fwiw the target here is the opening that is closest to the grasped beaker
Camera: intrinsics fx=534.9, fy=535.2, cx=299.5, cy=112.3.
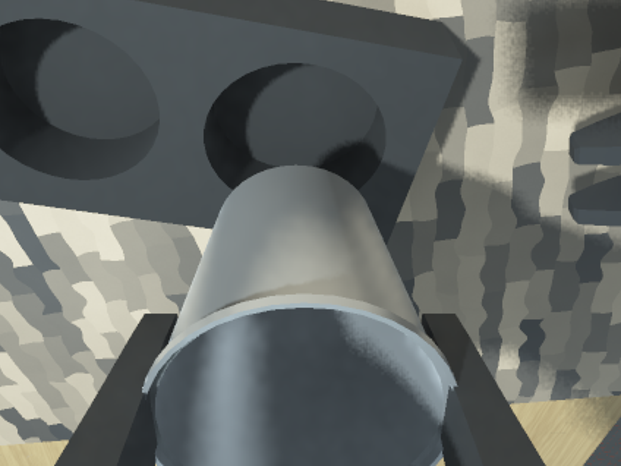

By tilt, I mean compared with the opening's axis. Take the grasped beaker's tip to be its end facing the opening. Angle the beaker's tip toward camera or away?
toward
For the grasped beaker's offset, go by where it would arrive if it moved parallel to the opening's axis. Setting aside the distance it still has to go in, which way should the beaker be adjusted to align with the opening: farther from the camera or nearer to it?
Nearer
